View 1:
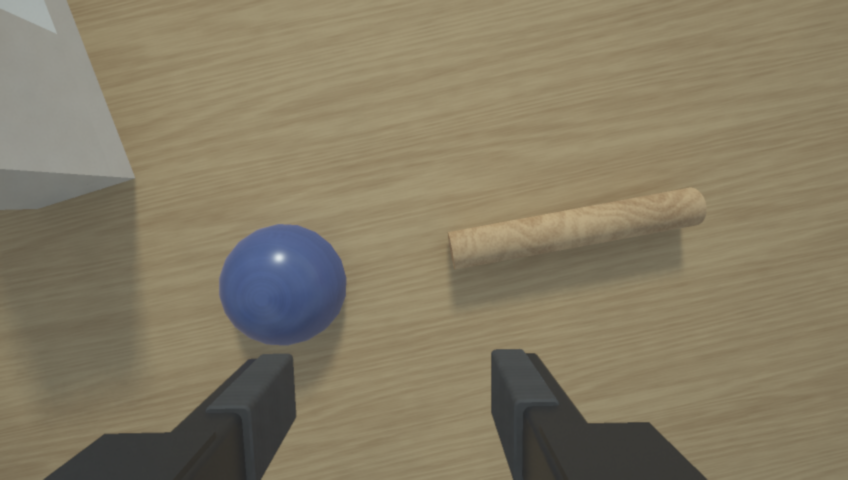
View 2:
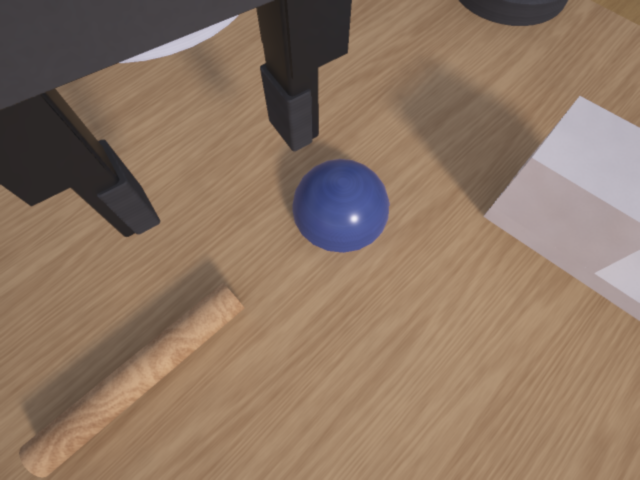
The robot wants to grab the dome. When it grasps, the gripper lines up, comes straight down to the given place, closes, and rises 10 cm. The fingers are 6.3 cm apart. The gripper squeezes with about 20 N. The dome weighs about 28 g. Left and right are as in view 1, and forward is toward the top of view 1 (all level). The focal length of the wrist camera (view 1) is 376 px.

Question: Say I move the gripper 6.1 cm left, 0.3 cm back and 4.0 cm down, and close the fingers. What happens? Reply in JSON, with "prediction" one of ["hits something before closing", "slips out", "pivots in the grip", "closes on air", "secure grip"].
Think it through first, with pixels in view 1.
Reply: Open fingertips: [183, 346] and [331, 343]
Their height above the table: 1.9 cm
Way in: clear.
The fingers overlap it by 0.6 cm from their tips.
They meet a corner or a slope.
That's too steep for friction to hold.
Answer: {"prediction": "slips out"}

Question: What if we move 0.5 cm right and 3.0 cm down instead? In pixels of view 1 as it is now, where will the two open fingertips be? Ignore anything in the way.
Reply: [331, 349] and [488, 346]

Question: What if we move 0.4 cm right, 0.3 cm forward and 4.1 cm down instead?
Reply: [337, 332] and [483, 329]

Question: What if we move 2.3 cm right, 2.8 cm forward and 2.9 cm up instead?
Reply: [346, 337] and [610, 331]
